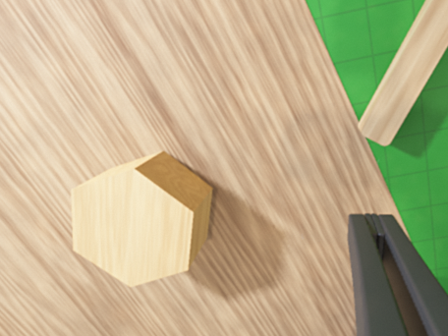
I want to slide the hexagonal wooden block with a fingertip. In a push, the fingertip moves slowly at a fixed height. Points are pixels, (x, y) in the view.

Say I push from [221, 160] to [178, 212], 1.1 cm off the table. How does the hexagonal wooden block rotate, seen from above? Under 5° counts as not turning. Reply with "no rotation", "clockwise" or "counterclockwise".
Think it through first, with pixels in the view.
In the view, it goes mostly down.
The center of mass is at [147, 217]. Projected to the push's height, it's at [154, 210].
The push's line passes right of the center of mass.
Pushing down, right of the center of mass, turns it clockwise.
Answer: clockwise
